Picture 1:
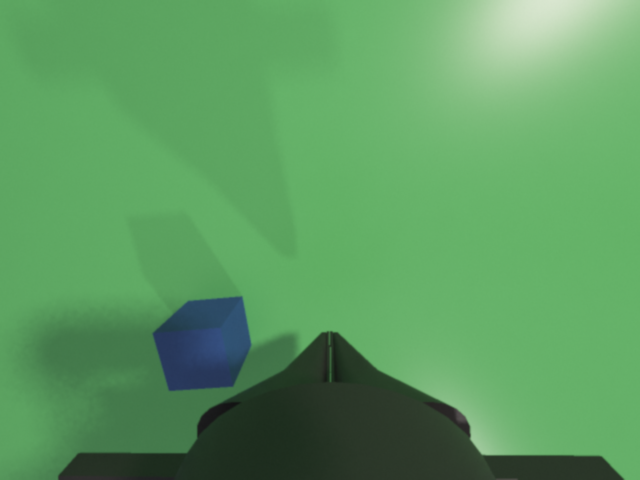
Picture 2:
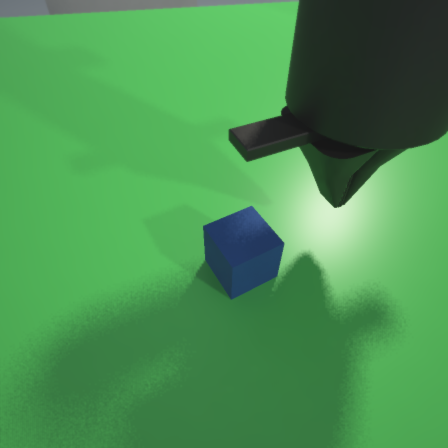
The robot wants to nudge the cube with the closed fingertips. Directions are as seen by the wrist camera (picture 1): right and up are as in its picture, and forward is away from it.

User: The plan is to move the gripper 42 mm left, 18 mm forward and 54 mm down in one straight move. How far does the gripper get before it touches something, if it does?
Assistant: All the way

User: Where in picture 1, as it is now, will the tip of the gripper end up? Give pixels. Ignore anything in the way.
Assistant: (245, 438)

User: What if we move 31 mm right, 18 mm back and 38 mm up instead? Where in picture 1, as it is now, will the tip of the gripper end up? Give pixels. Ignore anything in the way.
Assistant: (416, 261)

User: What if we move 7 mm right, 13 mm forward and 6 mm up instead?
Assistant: (342, 320)

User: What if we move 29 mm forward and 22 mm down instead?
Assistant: (327, 364)

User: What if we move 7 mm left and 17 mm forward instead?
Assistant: (315, 331)

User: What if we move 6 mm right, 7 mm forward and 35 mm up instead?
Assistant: (342, 262)
